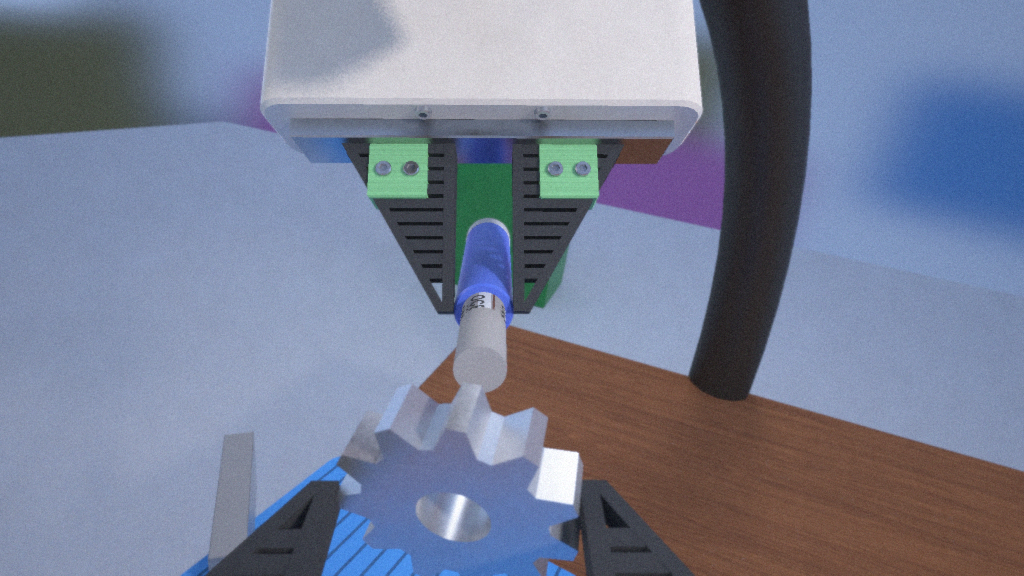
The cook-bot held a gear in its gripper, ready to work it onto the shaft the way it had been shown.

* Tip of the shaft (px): [480, 370]
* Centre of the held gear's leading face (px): [468, 469]
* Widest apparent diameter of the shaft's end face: 54 px
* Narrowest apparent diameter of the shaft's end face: 46 px
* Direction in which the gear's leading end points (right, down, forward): [0.19, -0.53, 0.83]
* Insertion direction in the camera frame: [-0.02, -0.38, 0.93]
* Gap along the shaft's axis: 31.9 mm
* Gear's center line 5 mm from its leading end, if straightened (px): [466, 490]
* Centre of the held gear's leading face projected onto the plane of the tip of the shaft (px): [475, 374]
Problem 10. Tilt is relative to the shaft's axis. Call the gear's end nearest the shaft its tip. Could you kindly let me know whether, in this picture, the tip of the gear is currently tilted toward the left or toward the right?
The tip is tilted toward the right.
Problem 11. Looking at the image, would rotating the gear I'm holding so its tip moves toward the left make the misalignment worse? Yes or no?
No
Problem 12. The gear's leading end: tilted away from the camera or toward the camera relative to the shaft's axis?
Toward
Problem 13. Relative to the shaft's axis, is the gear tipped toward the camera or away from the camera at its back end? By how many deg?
Away, 11°
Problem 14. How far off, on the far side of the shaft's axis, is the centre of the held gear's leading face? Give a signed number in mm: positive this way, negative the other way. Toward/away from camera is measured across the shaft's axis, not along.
1.3
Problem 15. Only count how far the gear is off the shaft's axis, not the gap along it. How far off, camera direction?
1.3 mm too far from the camera.
